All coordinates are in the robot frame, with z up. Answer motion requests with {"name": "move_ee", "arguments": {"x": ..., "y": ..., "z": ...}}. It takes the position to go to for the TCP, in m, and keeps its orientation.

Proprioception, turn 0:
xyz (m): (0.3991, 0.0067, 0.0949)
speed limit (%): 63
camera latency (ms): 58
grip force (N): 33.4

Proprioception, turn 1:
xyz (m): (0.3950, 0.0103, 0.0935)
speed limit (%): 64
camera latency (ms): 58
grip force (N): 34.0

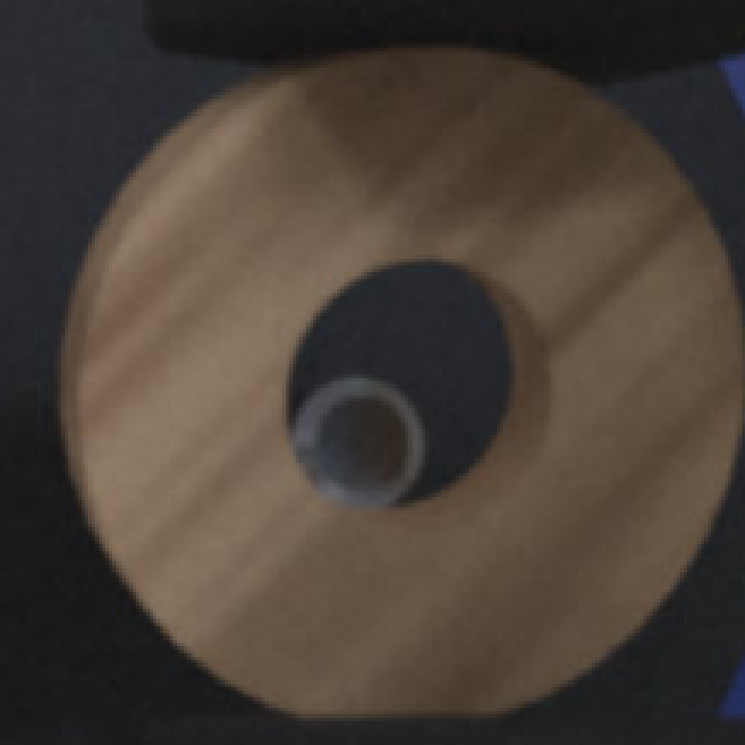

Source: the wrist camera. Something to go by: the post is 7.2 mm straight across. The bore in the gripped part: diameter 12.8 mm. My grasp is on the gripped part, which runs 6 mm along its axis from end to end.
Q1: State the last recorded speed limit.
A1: 64%
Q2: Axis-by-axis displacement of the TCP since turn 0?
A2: (-0.0041, 0.0036, -0.0014)
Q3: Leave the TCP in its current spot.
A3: {"name": "move_ee", "arguments": {"x": 0.3950, "y": 0.0103, "z": 0.0935}}
